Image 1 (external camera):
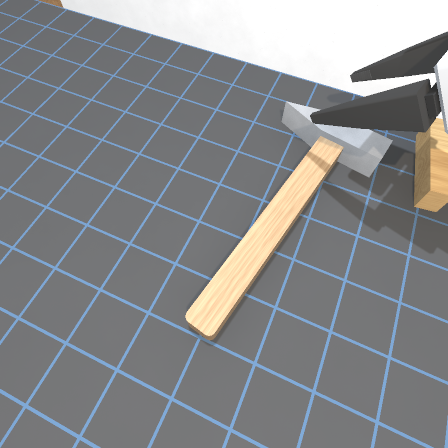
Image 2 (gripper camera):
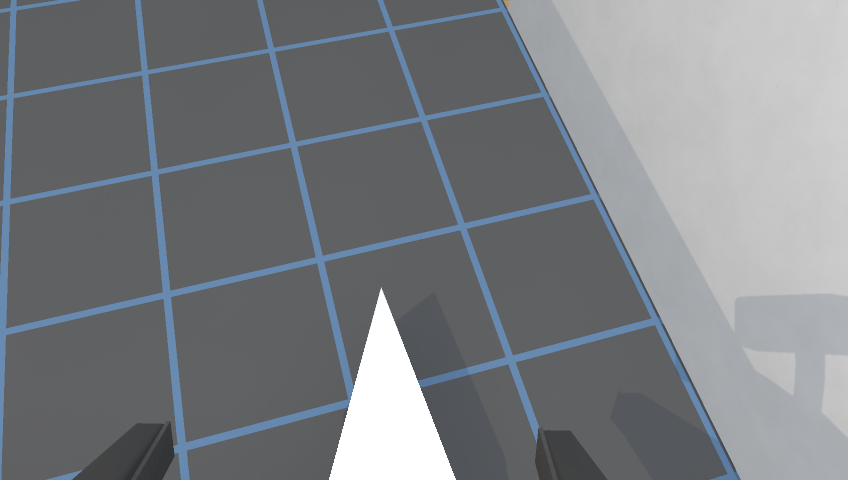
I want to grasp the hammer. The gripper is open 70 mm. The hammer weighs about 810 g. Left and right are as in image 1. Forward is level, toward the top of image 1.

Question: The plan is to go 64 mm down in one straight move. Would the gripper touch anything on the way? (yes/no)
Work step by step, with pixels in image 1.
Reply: Path of the gripper's tip: [333, 96] to [316, 141]
Height above the table: 67 mm to 3 mm
After 45 mm, a finger hits the hammer at [308, 152].
Answer: yes
